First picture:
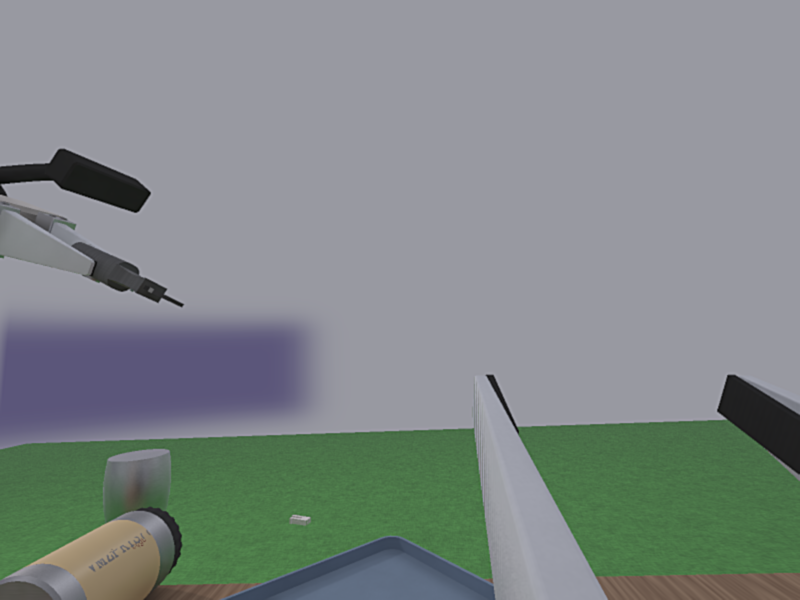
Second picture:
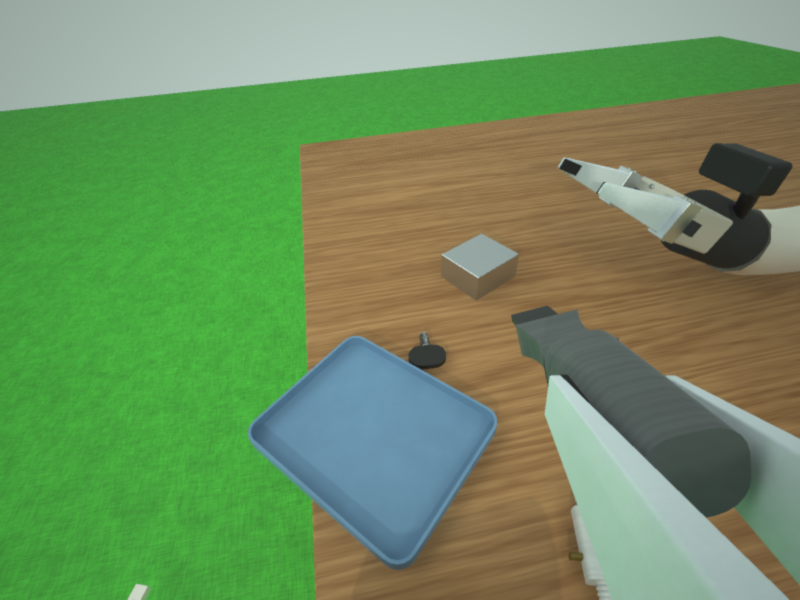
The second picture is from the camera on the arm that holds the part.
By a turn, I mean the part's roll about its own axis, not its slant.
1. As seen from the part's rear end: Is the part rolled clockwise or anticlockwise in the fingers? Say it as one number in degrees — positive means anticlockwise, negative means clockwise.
16
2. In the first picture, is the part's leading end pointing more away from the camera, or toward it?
Toward
